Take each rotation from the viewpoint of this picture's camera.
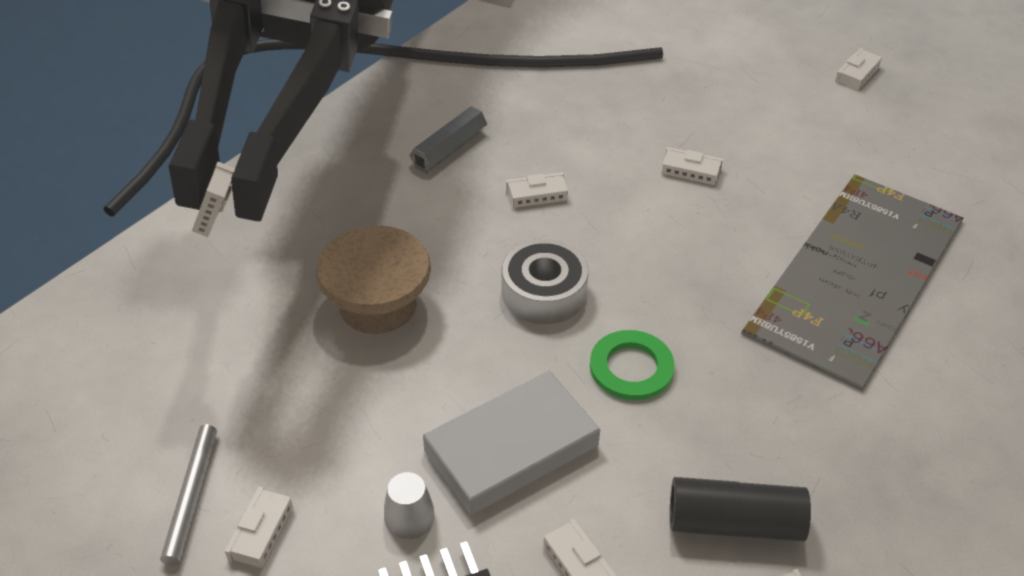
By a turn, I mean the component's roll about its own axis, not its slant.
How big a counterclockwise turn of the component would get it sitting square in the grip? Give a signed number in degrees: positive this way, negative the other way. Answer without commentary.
+18

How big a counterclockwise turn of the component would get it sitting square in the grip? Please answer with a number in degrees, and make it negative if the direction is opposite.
+18
